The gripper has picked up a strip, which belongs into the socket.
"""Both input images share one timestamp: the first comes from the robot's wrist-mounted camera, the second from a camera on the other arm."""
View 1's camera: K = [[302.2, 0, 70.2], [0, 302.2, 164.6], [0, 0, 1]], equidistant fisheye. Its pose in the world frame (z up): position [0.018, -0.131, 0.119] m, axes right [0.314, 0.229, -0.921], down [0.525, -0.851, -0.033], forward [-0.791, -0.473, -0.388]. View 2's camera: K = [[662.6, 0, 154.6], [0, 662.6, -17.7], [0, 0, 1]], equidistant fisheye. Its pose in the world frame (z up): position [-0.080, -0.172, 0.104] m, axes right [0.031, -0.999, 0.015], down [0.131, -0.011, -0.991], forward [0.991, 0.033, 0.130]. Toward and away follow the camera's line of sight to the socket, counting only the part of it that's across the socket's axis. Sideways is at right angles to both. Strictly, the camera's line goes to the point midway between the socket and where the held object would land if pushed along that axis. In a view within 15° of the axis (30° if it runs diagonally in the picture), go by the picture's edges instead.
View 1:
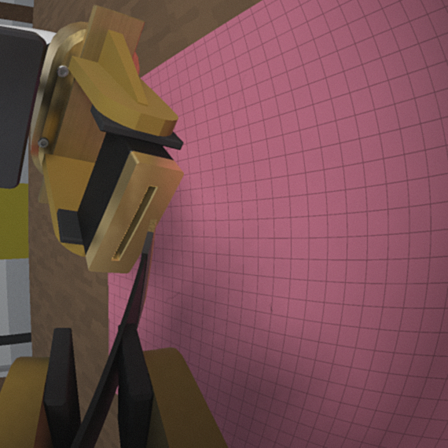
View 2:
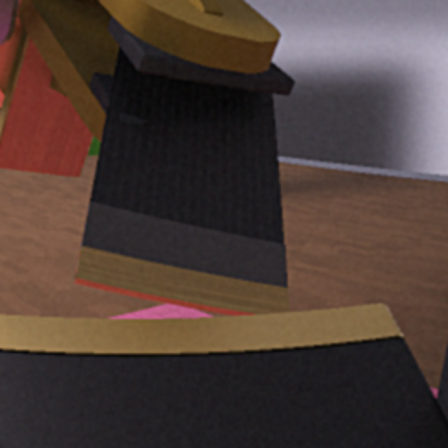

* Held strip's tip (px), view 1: [148, 263]
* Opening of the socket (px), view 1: [133, 227]
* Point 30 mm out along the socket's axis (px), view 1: [175, 336]
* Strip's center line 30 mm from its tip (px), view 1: [108, 391]
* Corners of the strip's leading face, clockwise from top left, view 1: [150, 218], [156, 219], [146, 297], [141, 296]
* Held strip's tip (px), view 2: [185, 304]
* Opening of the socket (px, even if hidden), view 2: [188, 374]
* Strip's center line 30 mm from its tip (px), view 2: [195, 106]
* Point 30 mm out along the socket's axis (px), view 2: [185, 229]
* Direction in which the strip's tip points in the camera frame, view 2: [-0.08, 0.54, -0.84]
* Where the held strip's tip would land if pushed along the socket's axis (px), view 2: [186, 374]
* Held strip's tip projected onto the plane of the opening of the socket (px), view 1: [133, 226]
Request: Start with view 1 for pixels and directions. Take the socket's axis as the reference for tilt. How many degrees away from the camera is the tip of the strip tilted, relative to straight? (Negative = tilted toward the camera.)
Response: 16°
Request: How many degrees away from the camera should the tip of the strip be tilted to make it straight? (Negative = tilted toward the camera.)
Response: -16°
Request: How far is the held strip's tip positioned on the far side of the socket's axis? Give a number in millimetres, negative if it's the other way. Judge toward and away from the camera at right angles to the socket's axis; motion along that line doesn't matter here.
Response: -0.1
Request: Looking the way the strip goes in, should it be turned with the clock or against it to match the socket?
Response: With it
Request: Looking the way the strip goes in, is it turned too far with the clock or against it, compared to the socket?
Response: Against it
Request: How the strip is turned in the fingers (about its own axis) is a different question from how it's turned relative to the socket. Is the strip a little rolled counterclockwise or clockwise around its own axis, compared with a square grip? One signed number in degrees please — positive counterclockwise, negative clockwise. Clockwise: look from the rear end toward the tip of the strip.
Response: -2
